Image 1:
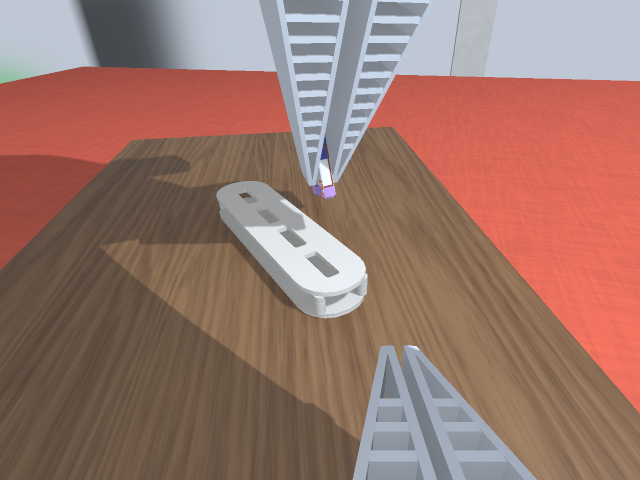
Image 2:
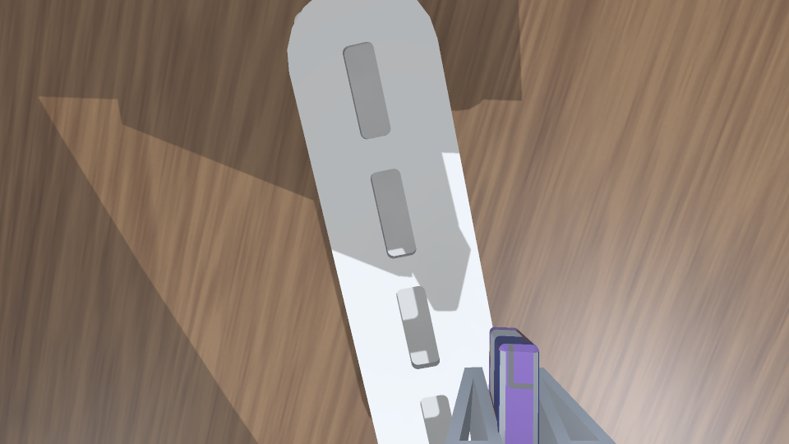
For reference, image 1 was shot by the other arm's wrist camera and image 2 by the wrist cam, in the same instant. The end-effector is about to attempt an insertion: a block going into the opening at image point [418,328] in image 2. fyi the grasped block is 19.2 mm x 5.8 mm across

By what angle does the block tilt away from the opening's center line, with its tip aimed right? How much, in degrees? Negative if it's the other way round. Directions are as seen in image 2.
1

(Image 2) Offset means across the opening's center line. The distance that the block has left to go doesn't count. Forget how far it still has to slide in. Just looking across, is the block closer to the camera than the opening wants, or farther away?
farther away

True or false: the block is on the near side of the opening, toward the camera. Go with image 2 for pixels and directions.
False

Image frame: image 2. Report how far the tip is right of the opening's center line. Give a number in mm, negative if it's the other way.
17

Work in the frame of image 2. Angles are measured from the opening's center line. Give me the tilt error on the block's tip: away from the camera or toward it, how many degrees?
Away from the camera, 17°

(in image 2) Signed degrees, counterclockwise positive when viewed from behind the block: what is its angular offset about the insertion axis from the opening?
-12

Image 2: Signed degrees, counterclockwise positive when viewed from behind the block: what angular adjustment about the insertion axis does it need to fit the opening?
+12
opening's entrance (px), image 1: (291, 236)
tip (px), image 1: (324, 195)
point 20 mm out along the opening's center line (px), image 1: (288, 200)
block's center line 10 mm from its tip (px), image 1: (320, 175)
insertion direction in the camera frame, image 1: [0.02, 0.84, 0.54]
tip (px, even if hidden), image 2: (503, 376)
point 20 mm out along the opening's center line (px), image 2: (416, 366)
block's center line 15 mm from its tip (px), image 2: (510, 392)
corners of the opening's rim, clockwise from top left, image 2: (395, 290), (423, 284), (440, 365), (412, 370)
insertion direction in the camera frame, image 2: [0.05, -0.18, 0.98]
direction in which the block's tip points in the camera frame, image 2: [0.11, 0.11, 0.99]
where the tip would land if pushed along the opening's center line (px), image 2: (491, 336)
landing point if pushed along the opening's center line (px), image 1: (325, 231)

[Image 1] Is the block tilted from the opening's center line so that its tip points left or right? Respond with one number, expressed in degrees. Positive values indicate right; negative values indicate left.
9

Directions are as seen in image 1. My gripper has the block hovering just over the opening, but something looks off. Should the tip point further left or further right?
Further left.
